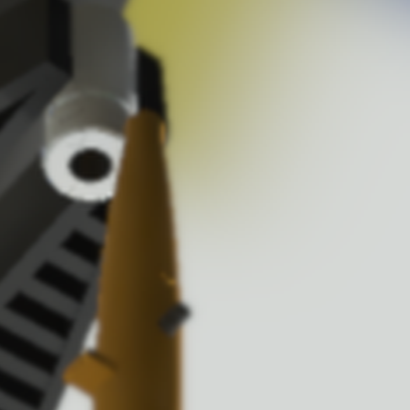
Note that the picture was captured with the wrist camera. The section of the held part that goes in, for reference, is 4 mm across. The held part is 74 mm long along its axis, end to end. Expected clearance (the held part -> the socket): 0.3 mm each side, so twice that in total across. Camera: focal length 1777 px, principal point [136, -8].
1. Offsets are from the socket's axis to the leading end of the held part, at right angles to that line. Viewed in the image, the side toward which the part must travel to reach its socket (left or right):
Left
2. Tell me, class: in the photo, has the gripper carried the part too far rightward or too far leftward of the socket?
It has carried it too far rightward.
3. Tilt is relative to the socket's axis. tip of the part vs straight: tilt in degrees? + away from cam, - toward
+7°
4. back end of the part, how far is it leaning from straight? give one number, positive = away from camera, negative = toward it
-7°
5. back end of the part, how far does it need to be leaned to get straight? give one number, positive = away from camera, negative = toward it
+7°
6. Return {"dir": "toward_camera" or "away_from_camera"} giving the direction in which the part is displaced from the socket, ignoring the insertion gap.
{"dir": "toward_camera"}
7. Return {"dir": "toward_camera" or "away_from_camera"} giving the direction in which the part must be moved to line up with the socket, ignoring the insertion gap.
{"dir": "away_from_camera"}
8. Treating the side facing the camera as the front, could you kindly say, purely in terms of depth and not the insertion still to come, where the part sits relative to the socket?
In front of it
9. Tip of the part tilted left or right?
Right
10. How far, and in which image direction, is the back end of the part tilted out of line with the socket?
2° to the left
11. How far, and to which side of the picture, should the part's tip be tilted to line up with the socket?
2° to the left
